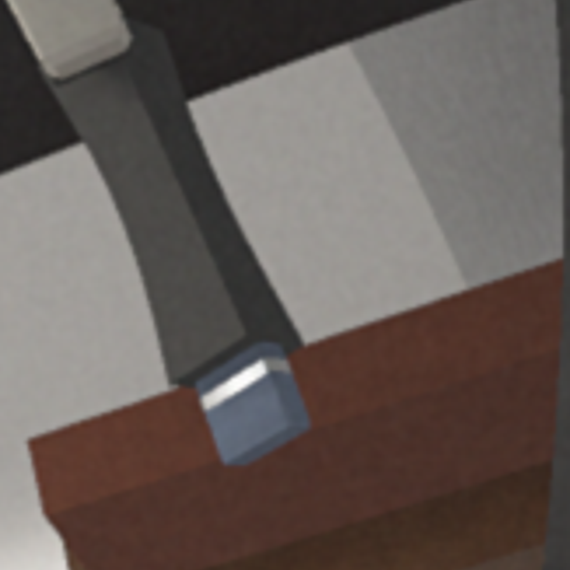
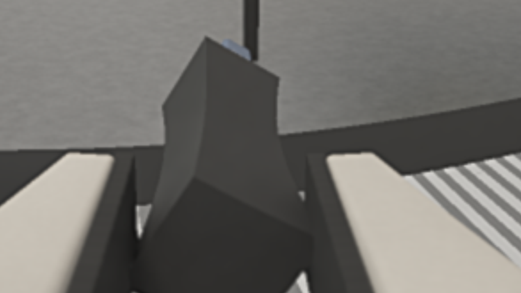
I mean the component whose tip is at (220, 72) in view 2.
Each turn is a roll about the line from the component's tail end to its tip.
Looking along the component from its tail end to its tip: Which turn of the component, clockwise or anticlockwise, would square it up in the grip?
Anticlockwise
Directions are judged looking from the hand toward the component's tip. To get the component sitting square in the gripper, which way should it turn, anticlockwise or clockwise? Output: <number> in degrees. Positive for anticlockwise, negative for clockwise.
31
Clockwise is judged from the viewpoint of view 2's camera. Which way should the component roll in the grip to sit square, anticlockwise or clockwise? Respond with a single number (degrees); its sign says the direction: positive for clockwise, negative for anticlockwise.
-31
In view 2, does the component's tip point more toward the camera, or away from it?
Away
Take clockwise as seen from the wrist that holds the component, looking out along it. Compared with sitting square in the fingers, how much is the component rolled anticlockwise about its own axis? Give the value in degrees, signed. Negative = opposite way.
-31
